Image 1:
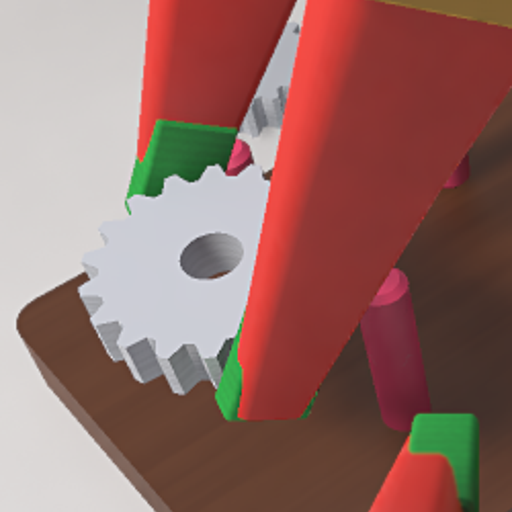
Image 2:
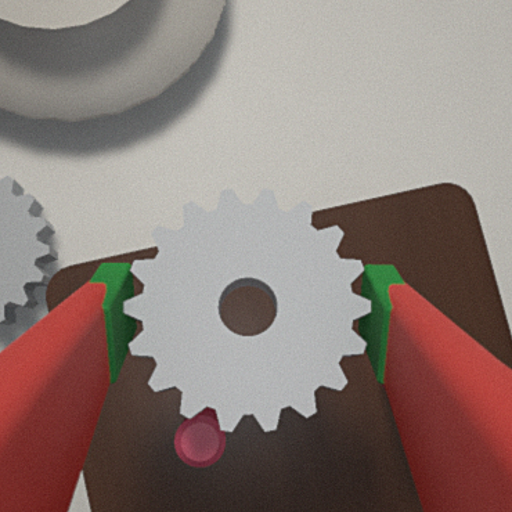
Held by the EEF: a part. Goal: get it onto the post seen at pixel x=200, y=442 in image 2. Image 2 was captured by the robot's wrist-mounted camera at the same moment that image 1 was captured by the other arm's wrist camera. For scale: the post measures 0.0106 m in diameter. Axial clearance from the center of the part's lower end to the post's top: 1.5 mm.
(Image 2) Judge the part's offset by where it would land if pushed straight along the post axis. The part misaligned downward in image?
No
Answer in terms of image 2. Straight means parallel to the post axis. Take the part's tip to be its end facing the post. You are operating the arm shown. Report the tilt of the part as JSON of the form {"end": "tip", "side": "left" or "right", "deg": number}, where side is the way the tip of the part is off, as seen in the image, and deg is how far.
{"end": "tip", "side": "right", "deg": 3}
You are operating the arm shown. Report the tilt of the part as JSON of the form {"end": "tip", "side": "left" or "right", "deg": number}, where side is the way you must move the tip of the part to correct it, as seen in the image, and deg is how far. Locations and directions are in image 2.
{"end": "tip", "side": "left", "deg": 3}
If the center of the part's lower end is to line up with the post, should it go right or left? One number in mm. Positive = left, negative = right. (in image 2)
9.7
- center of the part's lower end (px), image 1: [226, 293]
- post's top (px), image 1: [378, 280]
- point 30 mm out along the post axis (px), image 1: [351, 148]
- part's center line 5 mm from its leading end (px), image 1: [218, 274]
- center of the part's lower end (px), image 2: [247, 313]
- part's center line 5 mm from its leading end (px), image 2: [248, 310]
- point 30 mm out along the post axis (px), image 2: [194, 463]
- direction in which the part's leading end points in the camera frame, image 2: [-0.02, 0.14, 0.99]
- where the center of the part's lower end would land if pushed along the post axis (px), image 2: [247, 313]
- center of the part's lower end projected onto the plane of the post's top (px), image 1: [228, 299]
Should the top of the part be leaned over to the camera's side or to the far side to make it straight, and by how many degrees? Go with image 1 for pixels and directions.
To the far side, 3 degrees.
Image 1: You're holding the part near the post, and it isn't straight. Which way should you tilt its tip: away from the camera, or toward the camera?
toward
